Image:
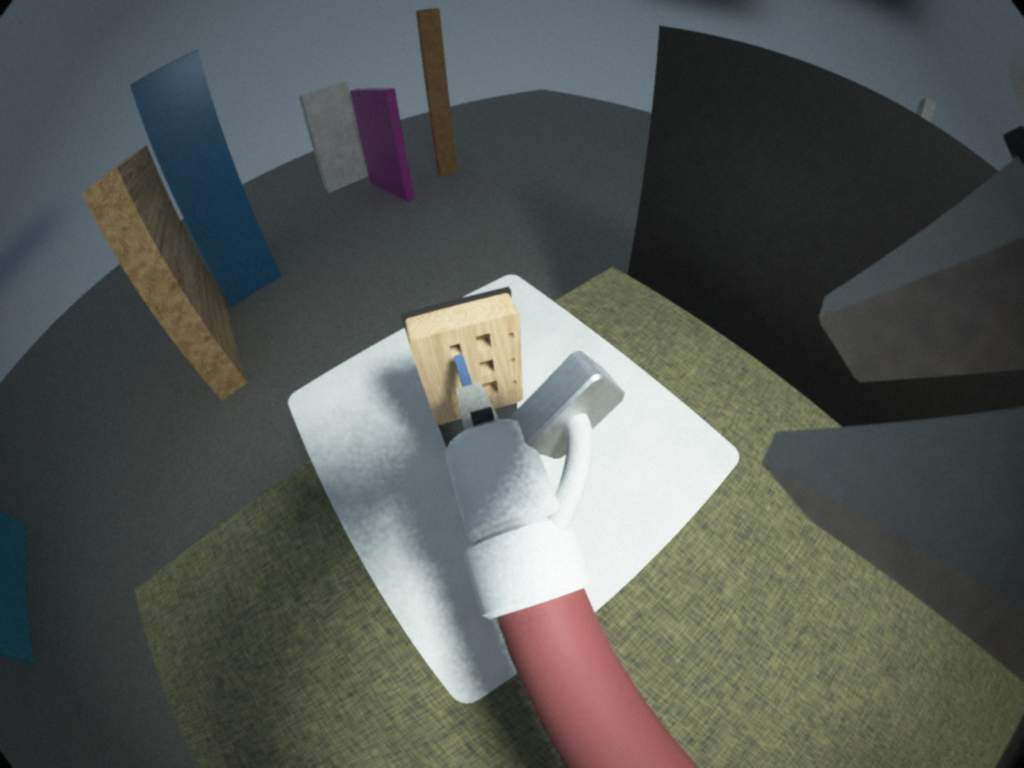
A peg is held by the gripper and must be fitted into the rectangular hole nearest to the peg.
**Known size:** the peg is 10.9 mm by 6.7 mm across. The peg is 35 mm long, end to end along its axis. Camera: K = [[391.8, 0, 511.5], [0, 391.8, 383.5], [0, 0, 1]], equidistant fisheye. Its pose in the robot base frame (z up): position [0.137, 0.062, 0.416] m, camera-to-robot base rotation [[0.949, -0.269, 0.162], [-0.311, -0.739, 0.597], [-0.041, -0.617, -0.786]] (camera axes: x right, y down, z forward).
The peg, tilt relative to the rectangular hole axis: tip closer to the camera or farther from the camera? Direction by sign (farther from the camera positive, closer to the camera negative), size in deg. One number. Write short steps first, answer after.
Tip at (458, 357)
20 mm back along its center line: (466, 381)
If it were straight, that would be at (464, 378)
The difference has a component of 4.7 px farther from the camera
At about 0.92 px/mm, that's 4.7 / 0.92 = 5.1 mm
Its rear end leans asin(5.1 / 20) = 15° that way, so its tip points closer to the camera
So: -15
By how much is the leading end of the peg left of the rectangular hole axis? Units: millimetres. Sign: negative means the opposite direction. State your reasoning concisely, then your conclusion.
Tip at (458, 357), rectangular hole at (456, 350)
Gap along the axis ≈ 7.9 mm
Pushed straight in, it lands at (455, 350)
Its miss has a component of 0.0 px left
Scale that way ≈ 1.36 px/mm
Offset = 0.0 / 1.36 = 0.0 mm
So: 0.0
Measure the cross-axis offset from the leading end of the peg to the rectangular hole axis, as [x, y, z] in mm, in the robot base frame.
[0.0, 0.0, -0.1]
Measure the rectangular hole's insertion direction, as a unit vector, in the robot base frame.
[0.00, 1.00, 0.00]
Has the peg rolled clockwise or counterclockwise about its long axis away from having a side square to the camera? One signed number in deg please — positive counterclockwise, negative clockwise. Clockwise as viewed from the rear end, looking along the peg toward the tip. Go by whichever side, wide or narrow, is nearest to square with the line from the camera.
-4
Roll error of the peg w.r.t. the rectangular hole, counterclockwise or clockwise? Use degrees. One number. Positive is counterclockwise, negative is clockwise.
0
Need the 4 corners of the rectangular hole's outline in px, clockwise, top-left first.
(449, 346), (460, 343), (462, 354), (452, 357)
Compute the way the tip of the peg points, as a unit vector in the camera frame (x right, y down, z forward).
[-0.33, -0.86, 0.38]
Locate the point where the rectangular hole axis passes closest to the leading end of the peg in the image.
(458, 357)
